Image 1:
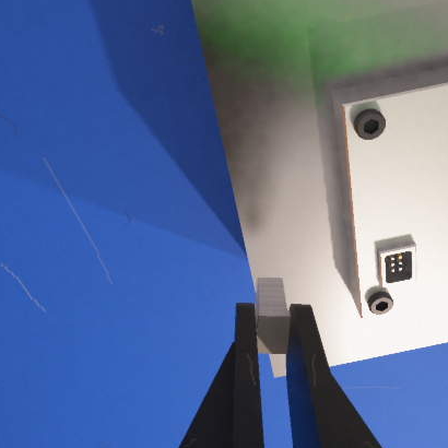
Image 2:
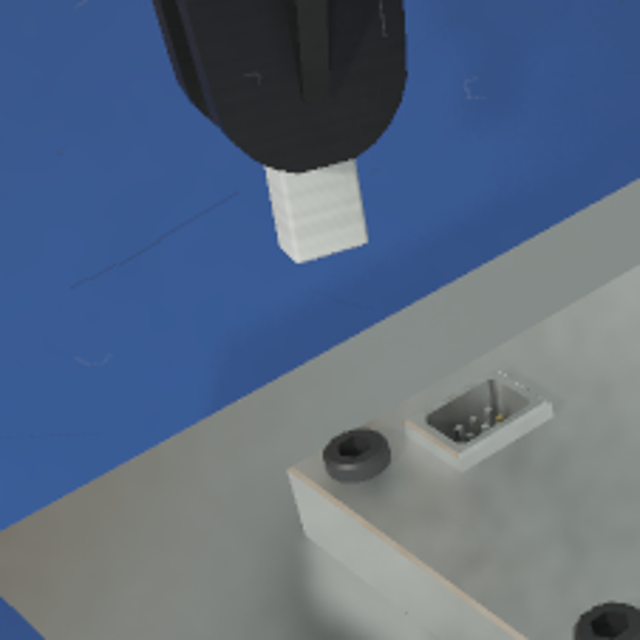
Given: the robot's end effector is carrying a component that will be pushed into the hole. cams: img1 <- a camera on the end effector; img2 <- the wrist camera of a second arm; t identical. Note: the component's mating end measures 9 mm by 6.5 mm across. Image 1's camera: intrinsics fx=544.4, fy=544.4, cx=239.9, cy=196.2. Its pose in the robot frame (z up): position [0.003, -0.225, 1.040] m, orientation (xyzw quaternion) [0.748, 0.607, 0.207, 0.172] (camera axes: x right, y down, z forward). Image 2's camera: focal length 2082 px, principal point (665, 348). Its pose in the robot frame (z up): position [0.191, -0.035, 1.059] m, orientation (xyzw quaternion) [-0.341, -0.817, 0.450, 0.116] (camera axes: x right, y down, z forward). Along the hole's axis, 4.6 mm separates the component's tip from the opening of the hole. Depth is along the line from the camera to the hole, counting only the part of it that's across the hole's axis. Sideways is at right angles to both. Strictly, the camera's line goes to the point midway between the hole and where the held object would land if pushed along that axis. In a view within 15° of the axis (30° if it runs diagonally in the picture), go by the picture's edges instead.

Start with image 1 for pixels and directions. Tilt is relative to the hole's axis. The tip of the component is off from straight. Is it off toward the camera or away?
away

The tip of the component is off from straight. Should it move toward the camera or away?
toward

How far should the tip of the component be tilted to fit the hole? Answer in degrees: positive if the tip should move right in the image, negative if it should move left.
-3°

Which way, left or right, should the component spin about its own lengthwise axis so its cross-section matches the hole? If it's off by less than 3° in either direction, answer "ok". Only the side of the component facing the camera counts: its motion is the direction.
left

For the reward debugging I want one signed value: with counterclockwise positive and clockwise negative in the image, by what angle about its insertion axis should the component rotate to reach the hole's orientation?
13°

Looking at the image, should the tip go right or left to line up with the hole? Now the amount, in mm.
right, 33 mm

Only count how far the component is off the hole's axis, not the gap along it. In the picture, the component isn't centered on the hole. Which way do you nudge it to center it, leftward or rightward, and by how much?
Rightward, 33 mm
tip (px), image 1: (268, 292)
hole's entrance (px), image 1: (398, 267)
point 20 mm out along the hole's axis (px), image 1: (429, 321)
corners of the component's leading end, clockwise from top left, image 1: (256, 276), (283, 277), (280, 307), (255, 306)
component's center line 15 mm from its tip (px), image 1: (272, 331)
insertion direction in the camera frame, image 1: [-0.10, -0.51, 0.86]
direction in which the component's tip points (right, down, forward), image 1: [-0.01, -0.43, 0.90]
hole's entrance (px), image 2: (476, 410)
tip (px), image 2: (324, 245)
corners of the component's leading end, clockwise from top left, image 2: (278, 246), (350, 225), (370, 244), (297, 265)
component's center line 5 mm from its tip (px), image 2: (317, 205)
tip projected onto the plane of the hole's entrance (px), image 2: (332, 278)
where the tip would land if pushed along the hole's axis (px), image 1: (266, 280)
